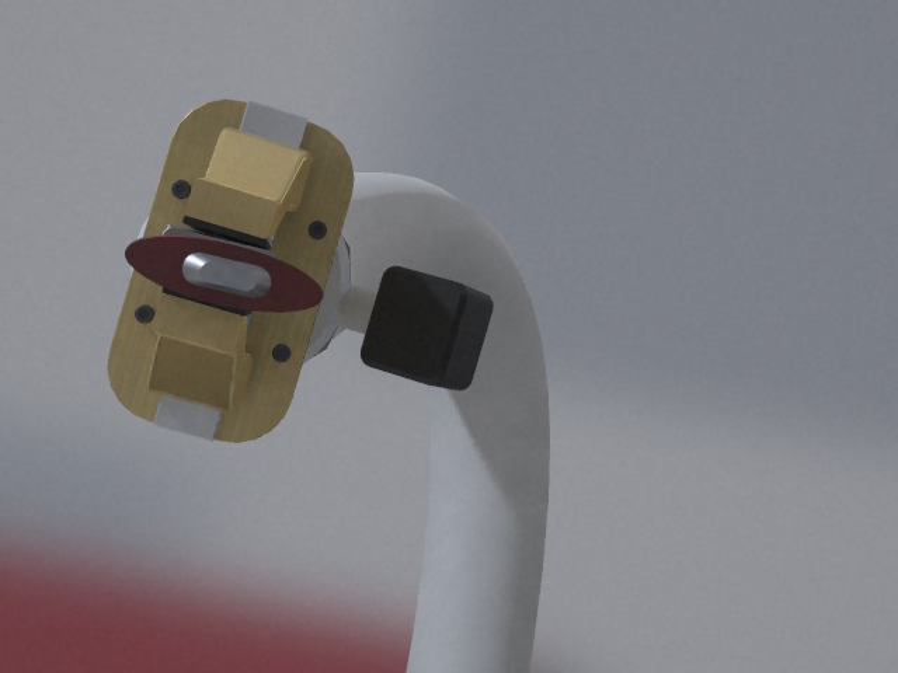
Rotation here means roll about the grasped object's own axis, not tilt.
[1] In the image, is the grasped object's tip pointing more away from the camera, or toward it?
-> toward

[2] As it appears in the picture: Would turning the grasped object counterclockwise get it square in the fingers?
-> no
